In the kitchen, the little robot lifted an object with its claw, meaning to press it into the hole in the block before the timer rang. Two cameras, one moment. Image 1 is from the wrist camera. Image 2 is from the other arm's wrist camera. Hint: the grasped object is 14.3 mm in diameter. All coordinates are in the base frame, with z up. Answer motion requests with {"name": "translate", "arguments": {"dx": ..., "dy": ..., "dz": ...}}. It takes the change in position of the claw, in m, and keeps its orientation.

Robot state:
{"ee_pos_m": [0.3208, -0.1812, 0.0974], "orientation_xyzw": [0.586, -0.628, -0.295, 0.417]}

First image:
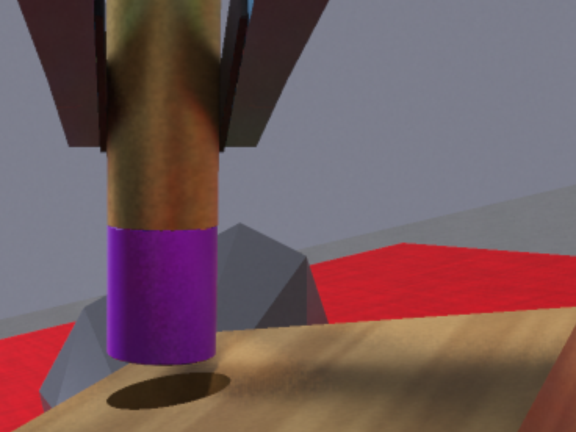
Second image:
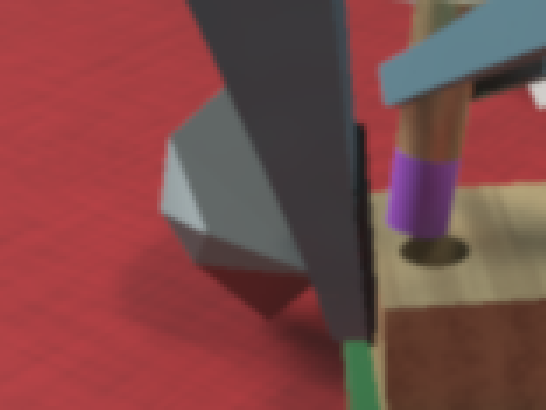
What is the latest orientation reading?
[0.586, -0.628, -0.295, 0.417]
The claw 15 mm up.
{"name": "translate", "arguments": {"dx": 0.0000, "dy": 0.0000, "dz": 0.0150}}
